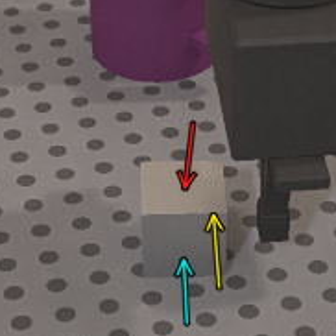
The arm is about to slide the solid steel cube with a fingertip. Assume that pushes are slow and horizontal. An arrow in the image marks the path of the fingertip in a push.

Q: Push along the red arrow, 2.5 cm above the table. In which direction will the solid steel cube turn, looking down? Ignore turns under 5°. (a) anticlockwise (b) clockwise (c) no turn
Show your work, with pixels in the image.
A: The push goes from (193, 123) to (185, 187).
In the image, it goes mostly down.
The center of mass is at (182, 218). Projected to the push's height, it's at (182, 207).
The push's line passes through the center of mass.
Pushing down, through the center of mass, slides it with almost no turn.
Answer: c
